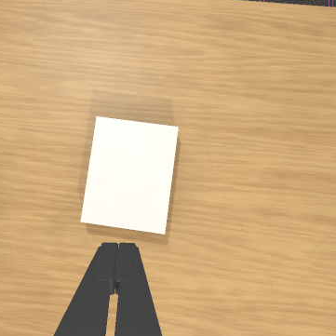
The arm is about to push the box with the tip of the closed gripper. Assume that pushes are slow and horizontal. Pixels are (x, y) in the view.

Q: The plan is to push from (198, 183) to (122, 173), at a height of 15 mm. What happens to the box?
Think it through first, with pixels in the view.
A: In the view, it goes mostly left.
The center of mass is at (130, 174).
The push's line passes through the center of mass.
Pushing left, through the center of mass, slides it with almost no turn.
Answer: It slides along with almost no turn.
